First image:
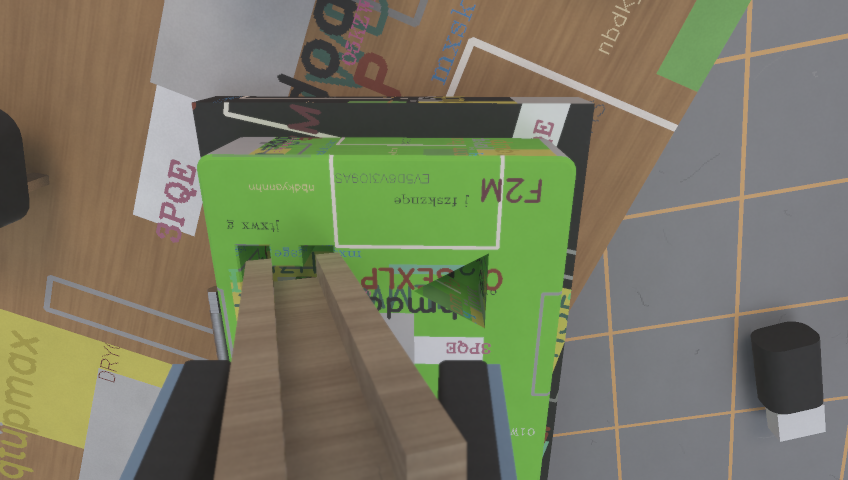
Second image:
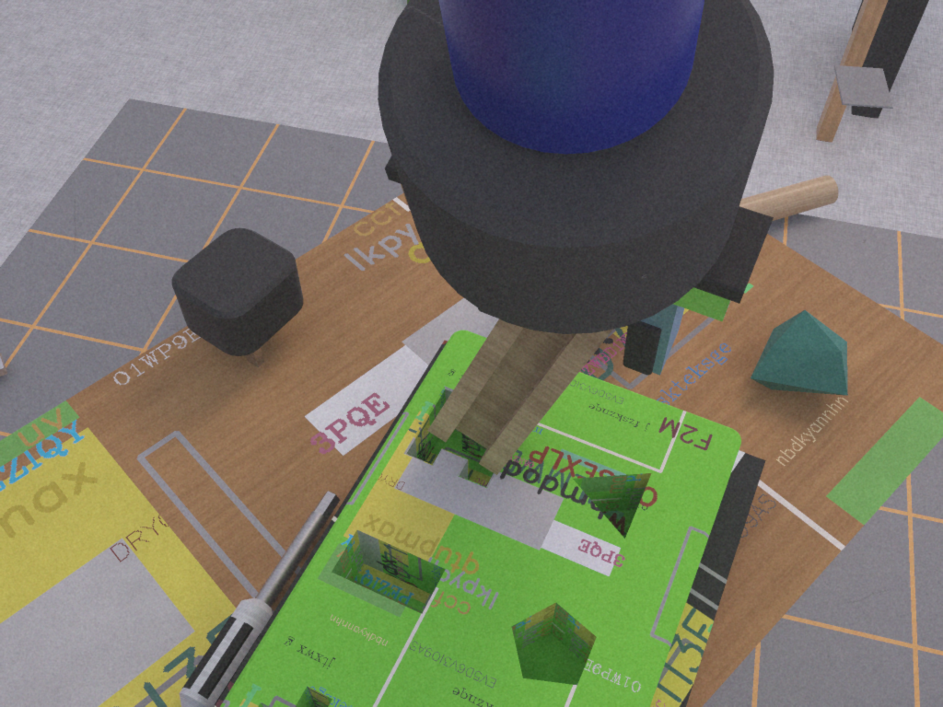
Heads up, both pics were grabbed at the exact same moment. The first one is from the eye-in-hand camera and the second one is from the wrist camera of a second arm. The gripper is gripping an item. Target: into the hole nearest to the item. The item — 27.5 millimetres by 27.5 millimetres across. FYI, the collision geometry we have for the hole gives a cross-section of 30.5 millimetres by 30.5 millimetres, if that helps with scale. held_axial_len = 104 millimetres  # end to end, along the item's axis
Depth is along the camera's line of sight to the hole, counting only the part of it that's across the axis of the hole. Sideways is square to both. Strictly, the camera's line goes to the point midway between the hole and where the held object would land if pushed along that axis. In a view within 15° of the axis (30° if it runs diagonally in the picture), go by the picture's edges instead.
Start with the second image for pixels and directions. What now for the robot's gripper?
Tilt the item's tail end 21 degrees left, pivoting on its leading end. Move the item 4.6 mm left and 1.2 mm to the far side. Then guide it straight in.
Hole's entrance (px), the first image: [289, 289]
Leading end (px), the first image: [297, 299]
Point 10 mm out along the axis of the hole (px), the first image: [280, 304]
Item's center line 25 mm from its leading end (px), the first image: [303, 328]
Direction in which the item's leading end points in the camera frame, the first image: [-0.30, -0.18, 0.94]
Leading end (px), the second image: [478, 425]
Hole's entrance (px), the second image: [464, 435]
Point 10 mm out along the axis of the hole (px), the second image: [464, 419]
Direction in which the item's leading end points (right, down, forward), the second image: [-0.37, 0.59, 0.72]
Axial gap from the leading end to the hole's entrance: 8.0 mm
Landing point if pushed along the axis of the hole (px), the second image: [477, 438]
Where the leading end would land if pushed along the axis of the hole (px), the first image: [303, 287]
